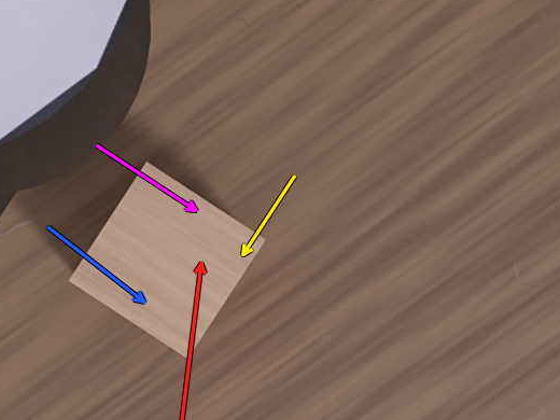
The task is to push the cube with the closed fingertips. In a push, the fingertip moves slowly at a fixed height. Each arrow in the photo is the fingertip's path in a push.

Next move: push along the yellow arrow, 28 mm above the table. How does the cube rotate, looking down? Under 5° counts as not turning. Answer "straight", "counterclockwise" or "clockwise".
clockwise
